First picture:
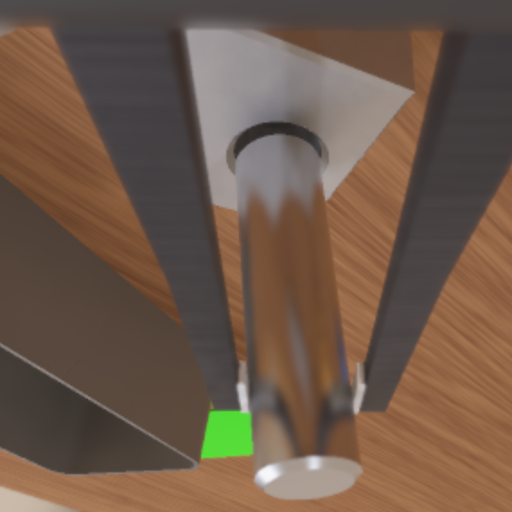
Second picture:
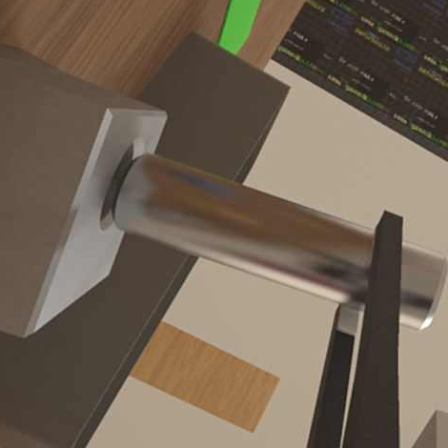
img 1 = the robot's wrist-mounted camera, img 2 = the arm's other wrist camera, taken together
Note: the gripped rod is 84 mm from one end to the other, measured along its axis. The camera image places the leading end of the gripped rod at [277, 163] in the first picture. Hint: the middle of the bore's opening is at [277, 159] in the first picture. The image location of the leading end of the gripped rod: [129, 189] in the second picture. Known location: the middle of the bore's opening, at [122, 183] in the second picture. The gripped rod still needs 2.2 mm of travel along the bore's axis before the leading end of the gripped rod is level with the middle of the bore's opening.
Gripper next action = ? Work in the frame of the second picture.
Tilt the gripped rod's rear end 7 deg further from the camera, pivoting on its tip. Move the gripped rod 0.8 mm toward the top of the picture and 1.0 mm further from the camera. Then slide it straight in.

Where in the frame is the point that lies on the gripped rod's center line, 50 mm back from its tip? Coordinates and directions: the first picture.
[294, 335]

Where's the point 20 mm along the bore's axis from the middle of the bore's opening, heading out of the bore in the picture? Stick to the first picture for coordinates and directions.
[276, 226]

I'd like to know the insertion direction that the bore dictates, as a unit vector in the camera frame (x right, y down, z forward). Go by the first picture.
[0.00, -0.93, 0.36]

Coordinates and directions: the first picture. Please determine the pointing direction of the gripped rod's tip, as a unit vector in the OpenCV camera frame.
[-0.09, -0.90, 0.44]

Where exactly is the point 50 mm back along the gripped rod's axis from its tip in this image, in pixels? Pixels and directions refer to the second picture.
[313, 252]

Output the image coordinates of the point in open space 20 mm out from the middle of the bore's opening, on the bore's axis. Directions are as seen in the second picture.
[197, 210]

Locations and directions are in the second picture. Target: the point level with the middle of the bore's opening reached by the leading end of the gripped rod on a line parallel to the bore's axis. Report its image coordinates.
[120, 186]

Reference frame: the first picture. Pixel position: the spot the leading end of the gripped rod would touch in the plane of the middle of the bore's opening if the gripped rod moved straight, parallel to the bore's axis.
[277, 156]
